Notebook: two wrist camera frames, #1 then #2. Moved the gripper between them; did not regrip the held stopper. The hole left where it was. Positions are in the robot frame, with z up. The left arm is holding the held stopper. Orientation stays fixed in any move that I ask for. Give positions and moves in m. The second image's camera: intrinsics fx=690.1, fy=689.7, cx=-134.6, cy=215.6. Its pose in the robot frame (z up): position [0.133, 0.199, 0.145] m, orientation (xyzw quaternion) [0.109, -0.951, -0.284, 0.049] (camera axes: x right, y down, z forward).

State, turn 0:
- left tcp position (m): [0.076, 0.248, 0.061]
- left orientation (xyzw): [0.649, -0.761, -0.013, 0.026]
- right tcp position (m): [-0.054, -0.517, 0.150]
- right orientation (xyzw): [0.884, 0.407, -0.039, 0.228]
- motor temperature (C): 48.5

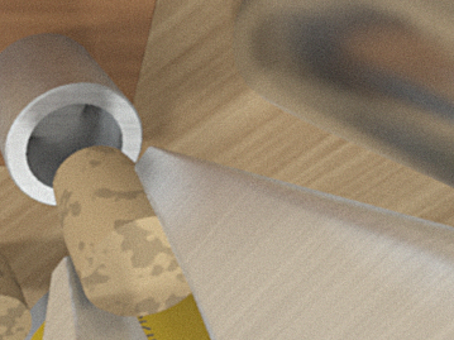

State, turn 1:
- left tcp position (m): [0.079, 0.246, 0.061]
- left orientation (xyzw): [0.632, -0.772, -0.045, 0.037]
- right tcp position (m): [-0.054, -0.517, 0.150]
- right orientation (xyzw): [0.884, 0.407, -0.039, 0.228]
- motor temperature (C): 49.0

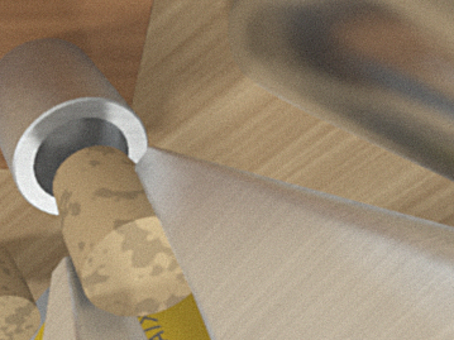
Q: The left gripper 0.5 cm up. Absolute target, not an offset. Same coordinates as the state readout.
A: [0.079, 0.246, 0.066]
